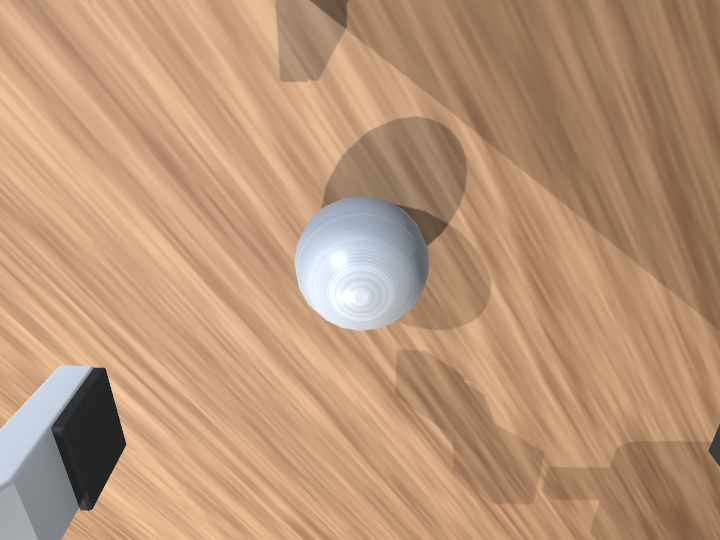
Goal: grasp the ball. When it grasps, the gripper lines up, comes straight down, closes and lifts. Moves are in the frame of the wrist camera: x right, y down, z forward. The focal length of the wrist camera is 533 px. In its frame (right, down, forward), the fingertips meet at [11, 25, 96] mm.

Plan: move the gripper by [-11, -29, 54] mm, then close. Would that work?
Yes
